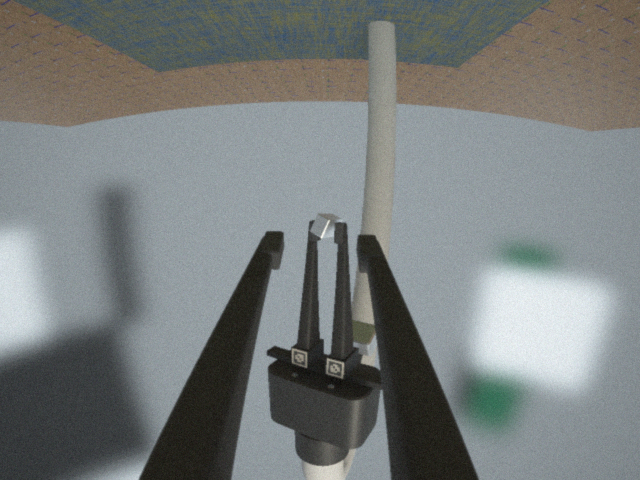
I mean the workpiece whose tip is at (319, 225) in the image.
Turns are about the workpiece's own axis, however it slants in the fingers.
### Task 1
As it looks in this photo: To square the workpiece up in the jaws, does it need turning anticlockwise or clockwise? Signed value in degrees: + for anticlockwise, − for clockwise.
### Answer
23

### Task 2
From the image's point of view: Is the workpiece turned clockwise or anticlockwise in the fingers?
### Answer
Clockwise

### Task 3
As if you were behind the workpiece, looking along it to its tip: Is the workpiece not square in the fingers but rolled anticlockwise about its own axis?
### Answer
Yes

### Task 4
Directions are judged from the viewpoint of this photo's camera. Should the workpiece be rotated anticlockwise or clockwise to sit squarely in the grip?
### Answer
Anticlockwise
